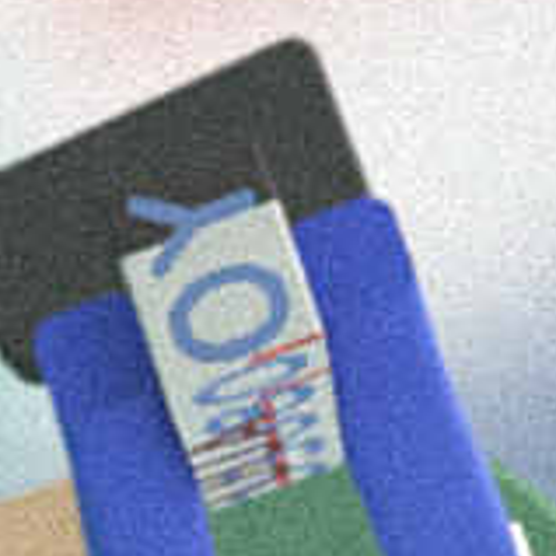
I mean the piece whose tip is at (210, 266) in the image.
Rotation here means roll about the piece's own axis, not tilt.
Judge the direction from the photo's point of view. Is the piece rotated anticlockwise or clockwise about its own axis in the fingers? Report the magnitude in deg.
0°

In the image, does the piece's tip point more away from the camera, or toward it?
Toward

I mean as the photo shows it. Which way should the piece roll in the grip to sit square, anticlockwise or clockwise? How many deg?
0°
